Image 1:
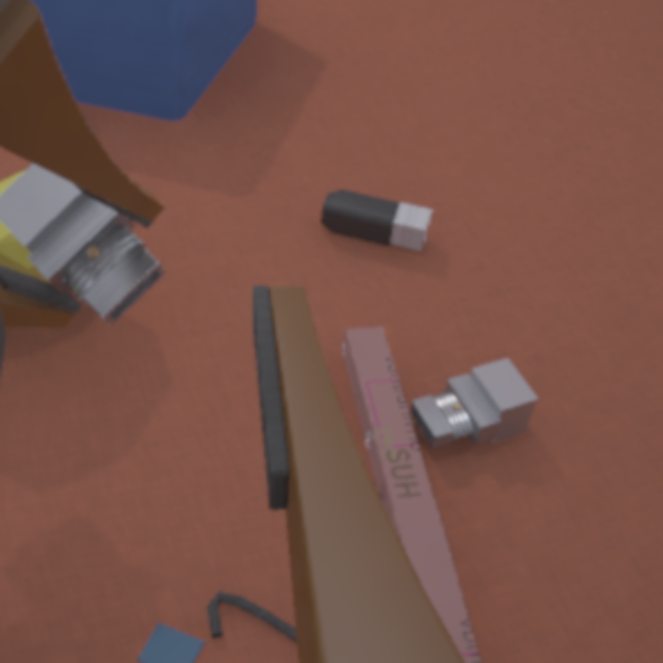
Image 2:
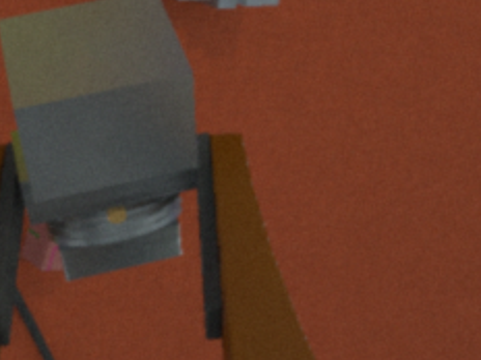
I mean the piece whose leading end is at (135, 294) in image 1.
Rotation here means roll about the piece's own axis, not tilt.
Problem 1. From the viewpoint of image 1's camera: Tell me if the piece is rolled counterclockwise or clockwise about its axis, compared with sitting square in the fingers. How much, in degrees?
Clockwise, 13°
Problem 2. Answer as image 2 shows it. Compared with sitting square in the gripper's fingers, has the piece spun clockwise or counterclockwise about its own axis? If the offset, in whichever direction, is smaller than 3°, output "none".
Counterclockwise
